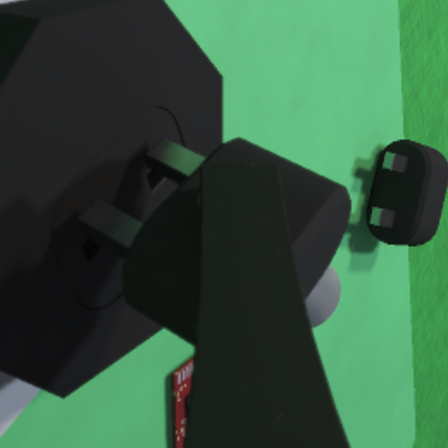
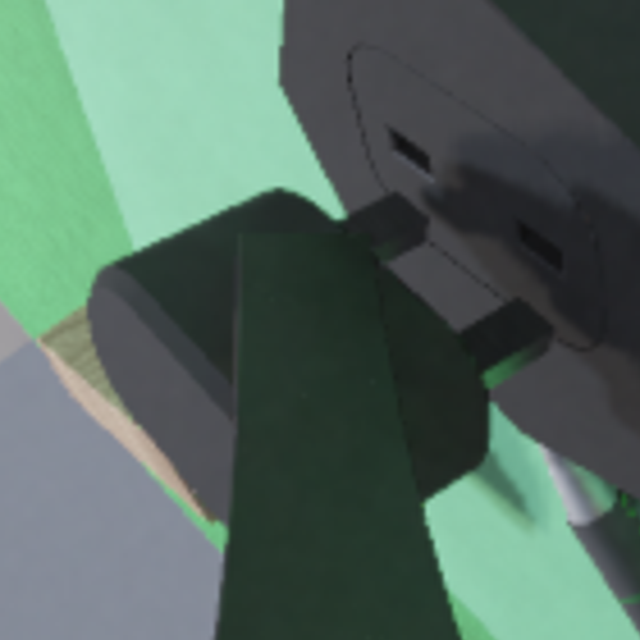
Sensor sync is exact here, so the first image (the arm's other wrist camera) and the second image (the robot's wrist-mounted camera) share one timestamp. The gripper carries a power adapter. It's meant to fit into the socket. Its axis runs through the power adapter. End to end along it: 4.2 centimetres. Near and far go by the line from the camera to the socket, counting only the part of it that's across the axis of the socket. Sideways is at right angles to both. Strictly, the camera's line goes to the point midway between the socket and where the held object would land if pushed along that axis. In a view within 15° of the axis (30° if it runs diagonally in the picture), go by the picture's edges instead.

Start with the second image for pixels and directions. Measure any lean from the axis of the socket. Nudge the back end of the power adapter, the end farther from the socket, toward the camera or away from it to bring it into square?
Away from it
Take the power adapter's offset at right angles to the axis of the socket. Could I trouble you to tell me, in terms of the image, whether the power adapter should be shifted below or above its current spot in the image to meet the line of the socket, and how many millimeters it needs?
Above, 6.4 mm
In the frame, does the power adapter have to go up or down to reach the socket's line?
It has to go up in the frame.
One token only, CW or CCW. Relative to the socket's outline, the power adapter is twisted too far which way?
CW
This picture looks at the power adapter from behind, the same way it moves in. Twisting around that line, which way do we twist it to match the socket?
Counterclockwise.
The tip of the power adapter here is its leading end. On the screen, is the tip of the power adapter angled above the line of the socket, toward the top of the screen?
No
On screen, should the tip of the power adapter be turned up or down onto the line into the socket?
up
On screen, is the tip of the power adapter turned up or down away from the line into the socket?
down
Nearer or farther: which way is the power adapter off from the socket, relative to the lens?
Farther
